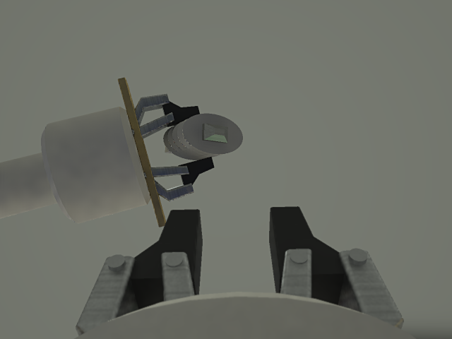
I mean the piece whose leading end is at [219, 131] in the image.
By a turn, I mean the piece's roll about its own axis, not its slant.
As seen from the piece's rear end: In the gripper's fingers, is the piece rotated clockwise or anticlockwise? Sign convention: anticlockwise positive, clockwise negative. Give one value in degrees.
+19
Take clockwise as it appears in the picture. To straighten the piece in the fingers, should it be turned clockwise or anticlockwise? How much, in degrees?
anticlockwise, 19°
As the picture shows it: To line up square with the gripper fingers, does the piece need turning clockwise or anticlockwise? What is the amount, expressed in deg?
anticlockwise, 19°
